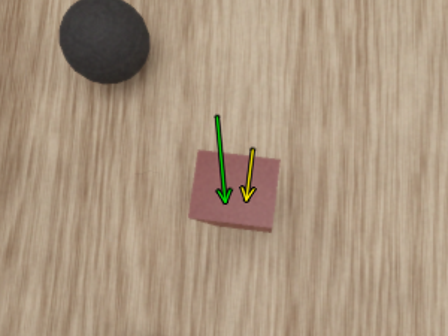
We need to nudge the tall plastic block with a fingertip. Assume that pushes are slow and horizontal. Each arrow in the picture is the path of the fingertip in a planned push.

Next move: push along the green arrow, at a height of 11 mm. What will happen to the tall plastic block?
It slides, and turns counterclockwise by about 40° (seen from above).
